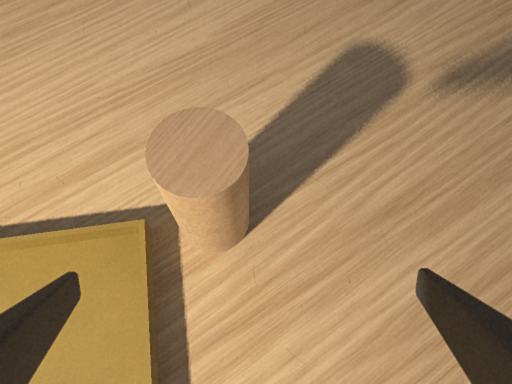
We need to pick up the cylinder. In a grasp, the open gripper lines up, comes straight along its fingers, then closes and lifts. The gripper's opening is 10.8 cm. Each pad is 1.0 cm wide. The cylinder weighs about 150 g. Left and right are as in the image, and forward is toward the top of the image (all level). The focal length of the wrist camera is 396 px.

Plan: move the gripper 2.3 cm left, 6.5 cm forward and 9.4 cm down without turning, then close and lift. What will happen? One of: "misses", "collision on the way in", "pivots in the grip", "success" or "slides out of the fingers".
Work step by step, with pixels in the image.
Open fingertips: (121, 199) and (301, 198)
Their height above the table: 7.1 cm
Way in: clear.
The fingers overlap it by 3.0 cm from their tips.
Width at the pads: 4.9 cm
Once gripped, the pads press on it about 20° from head-on.
Weight: about 150 g
Center of mass: (207, 191)
The pads can hold that.
Answer: success

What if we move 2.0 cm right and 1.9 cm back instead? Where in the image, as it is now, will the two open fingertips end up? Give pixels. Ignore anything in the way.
(135, 348) and (491, 343)

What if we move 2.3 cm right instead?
(153, 284) and (488, 280)

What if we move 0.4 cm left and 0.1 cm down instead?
(68, 284) and (402, 281)
